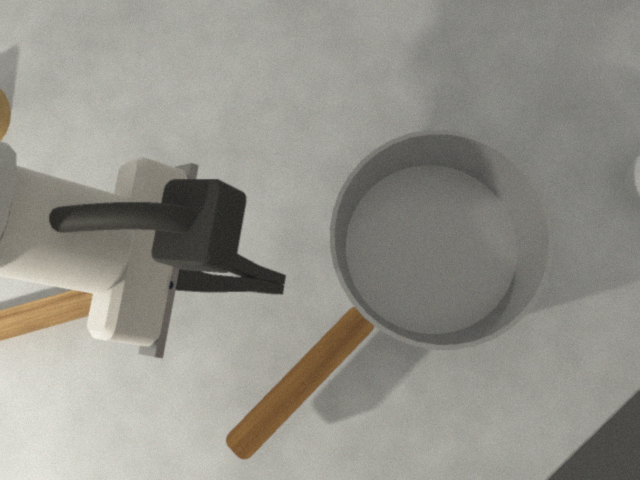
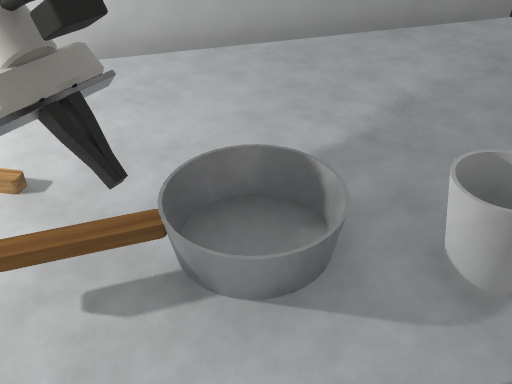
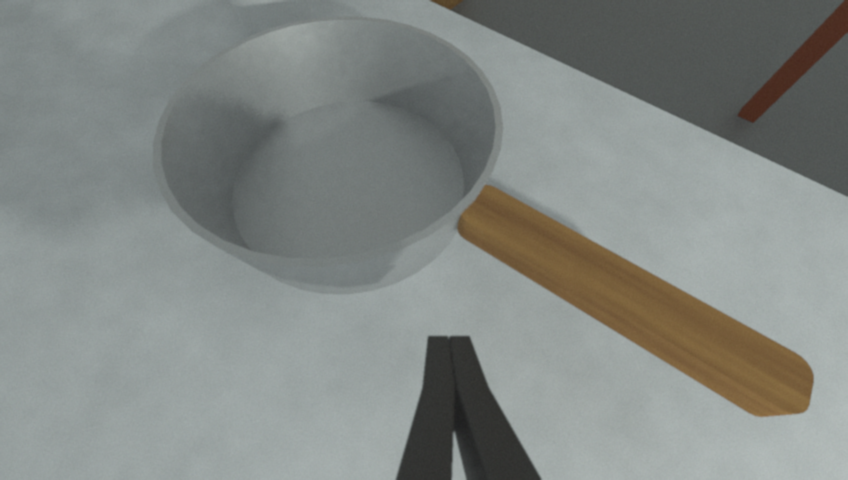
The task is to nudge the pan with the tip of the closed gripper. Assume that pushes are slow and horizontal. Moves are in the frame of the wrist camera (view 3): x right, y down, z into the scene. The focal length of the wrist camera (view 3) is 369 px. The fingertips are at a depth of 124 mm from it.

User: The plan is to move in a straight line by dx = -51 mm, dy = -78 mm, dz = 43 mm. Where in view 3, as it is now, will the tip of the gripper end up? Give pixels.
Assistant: [330, 155]

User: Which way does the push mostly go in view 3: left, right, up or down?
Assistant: up

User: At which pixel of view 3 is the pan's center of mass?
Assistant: [357, 169]

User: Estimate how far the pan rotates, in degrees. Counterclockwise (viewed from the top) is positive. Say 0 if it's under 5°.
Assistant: -16

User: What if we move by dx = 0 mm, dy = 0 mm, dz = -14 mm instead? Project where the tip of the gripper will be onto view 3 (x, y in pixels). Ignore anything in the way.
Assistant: [451, 371]
